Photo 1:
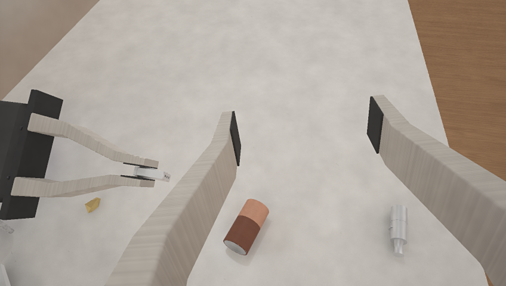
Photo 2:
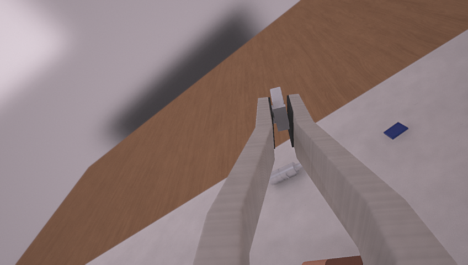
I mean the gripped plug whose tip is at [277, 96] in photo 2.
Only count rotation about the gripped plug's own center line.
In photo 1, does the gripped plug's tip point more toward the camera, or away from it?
Toward
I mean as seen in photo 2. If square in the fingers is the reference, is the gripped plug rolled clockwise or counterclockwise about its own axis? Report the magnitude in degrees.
9° counterclockwise
